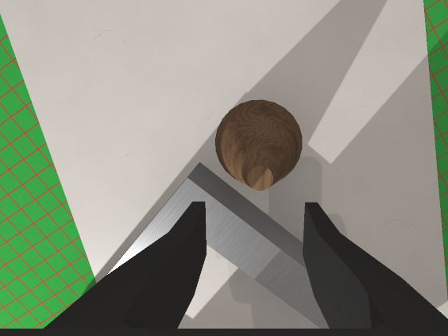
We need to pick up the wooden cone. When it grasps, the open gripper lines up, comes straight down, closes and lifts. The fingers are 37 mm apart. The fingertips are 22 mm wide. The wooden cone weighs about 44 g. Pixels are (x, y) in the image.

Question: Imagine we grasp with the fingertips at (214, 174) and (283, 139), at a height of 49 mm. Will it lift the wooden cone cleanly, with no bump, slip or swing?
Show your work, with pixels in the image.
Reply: Way in: clear.
The fingers overlap it by 25 mm from their tips.
Width at the pads: 25 mm
Once gripped, the pads press on it about 15° from head-on.
Weight: about 44 g
Center of mass: (259, 151), 3 mm horizontally from the middle of where it's gripped
The pads can hold that.
Answer: Yes
